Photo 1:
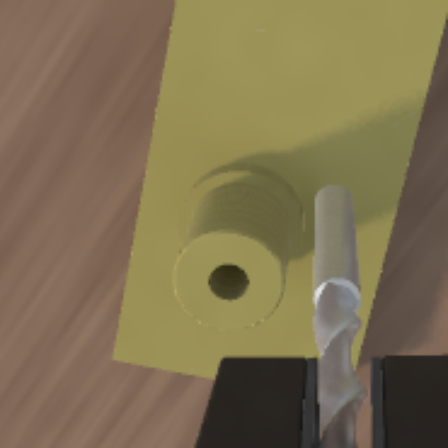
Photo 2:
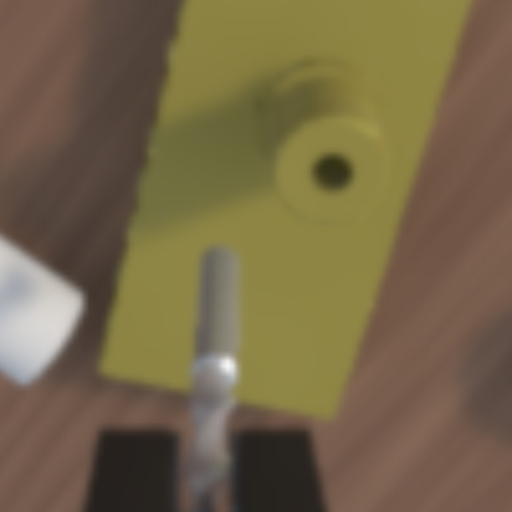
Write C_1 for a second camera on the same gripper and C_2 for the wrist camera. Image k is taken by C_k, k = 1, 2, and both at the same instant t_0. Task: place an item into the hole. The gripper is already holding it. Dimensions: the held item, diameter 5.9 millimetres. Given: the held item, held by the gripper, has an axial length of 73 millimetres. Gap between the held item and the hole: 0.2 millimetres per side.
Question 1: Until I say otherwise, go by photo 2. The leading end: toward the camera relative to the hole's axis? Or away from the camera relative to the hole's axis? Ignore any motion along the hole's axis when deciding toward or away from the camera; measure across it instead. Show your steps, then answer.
Photo 2: leading end at (219, 261), hole at (331, 173)
Photo 1: leading end at (334, 201), hole at (228, 282)
Let g be the gap along the axis, d the offset away from photo 2's camera, and s the offset to the right in photo 2
s ≈ -18.5 mm
In photo 2 it looks 9.7 mm out along the axis: 0.4 g + 0.91 d + 0.1 s = 9.7
In photo 1 it looks -15.1 mm out along the axis: 0.49 g - 0.82 d + 0.31 s = -15.1
Solving: g = 1.2 mm, d = 12.2 mm
Answer: Away
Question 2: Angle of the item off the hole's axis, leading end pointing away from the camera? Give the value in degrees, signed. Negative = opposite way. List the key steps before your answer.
Leading end at (219, 261)
50 mm back along its center line: (210, 454)
If it were straight, that would be at (223, 444)
The difference has a component of 9.0 px away from the camera
At about 6.69 px/mm, that's 9.0 / 6.69 = 1.3 mm
Its rear end leans asin(1.3 / 50) = 1° that way, so its leading end points toward the camera
Answer: -1
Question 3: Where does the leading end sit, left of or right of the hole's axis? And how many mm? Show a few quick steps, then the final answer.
Leading end at (219, 261), hole at (331, 173)
Gap along the axis ≈ 1.3 mm
Pushed straight in, it lands at (219, 257)
Its miss has a component of 120.7 px left
Scale that way ≈ 6.53 px/mm
Offset = 120.7 / 6.53 = 18.5 mm
Answer: 18.5 mm left
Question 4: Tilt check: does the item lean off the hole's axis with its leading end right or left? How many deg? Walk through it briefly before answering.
Leading end at (219, 261)
50 mm back along its center line: (210, 454)
If it were straight, that would be at (223, 444)
The difference has a component of 15.0 px left
At about 8.09 px/mm, that's 15.0 / 8.09 = 1.9 mm
Its rear end leans asin(1.9 / 50) = 2° that way, so its leading end points right
Answer: 2° right
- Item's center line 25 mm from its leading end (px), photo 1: (336, 274)
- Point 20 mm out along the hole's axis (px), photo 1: (213, 351)
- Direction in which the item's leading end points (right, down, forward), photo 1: [-0.05, -0.29, 0.96]
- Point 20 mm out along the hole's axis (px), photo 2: (343, 229)
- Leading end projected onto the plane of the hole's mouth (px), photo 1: (334, 197)
